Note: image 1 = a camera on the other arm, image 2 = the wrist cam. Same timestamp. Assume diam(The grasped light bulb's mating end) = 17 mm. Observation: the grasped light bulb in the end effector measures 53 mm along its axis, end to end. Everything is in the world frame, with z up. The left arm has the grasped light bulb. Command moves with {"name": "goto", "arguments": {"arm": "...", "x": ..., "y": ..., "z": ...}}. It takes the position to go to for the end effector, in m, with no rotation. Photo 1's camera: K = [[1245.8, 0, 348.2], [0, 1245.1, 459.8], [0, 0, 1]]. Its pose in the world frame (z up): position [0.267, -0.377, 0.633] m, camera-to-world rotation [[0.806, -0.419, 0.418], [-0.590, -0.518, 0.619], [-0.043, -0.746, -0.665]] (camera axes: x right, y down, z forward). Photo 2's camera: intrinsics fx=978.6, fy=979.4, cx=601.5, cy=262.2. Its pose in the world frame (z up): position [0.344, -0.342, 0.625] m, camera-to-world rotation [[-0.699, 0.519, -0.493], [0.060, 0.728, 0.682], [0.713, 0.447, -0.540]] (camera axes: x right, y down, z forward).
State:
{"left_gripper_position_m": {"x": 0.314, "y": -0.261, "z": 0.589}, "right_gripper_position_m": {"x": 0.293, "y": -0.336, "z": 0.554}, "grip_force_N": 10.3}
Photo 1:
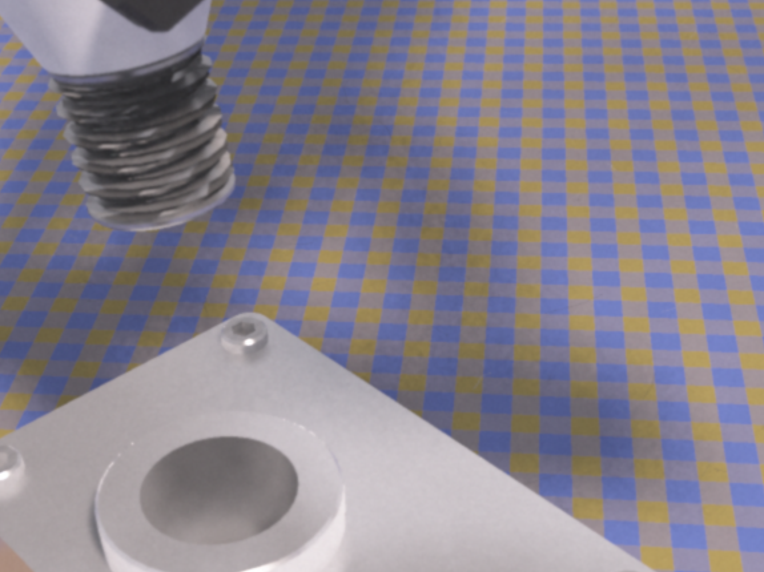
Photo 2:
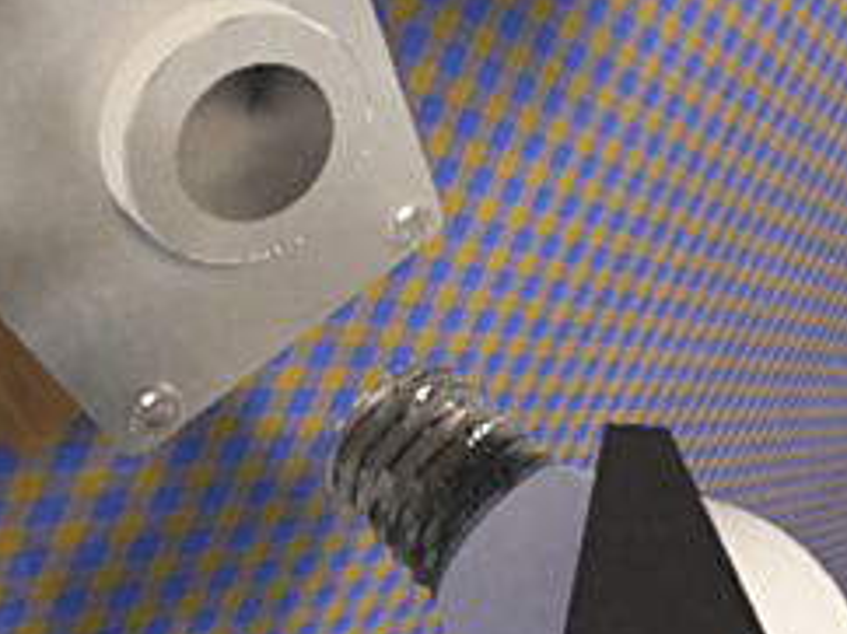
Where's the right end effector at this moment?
{"x": 0.293, "y": -0.336, "z": 0.554}
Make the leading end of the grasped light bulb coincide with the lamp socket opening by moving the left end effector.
{"name": "goto", "arguments": {"arm": "left", "x": 0.307, "y": -0.279, "z": 0.563}}
